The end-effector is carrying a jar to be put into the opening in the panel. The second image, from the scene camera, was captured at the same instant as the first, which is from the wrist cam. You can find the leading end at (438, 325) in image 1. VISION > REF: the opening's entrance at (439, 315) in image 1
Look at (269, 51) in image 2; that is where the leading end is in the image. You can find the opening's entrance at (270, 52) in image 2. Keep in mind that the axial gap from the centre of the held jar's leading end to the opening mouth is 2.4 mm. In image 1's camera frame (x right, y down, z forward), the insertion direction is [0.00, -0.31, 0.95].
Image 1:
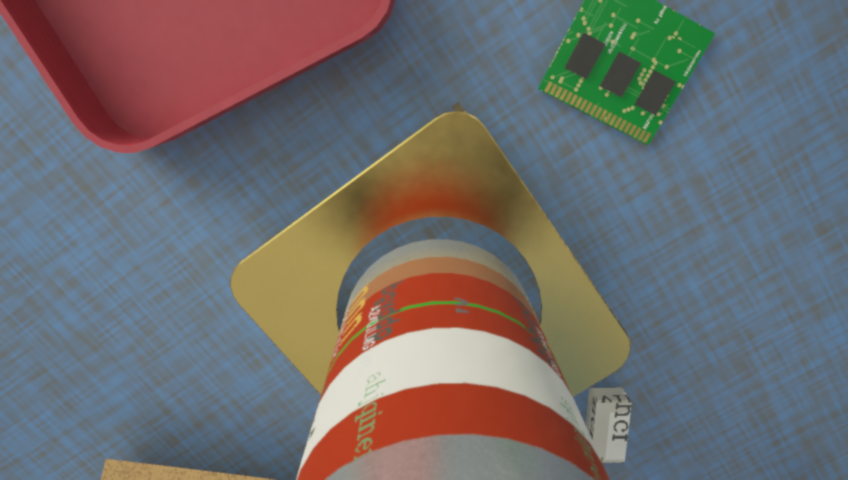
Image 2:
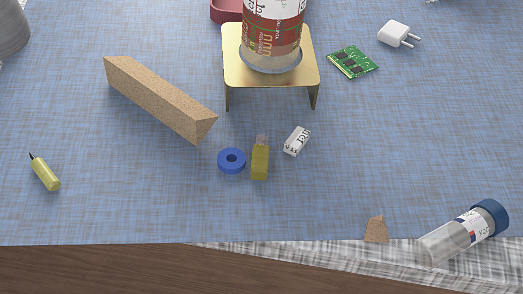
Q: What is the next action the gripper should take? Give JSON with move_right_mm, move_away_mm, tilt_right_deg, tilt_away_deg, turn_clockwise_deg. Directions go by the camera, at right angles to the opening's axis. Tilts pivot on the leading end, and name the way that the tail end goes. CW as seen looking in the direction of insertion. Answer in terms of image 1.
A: {"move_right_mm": 0.5, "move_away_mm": -2.2, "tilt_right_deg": 0, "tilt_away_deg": 0, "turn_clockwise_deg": 0}
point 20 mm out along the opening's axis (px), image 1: (440, 345)
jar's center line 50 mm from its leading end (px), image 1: (444, 419)
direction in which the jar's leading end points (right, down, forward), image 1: [-0.01, -0.31, 0.95]
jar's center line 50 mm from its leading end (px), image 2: (273, 10)
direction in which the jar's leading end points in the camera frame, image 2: [-0.07, 0.65, 0.76]
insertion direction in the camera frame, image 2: [-0.06, 0.65, 0.76]
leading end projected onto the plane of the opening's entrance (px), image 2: (269, 53)
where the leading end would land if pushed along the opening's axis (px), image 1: (437, 321)
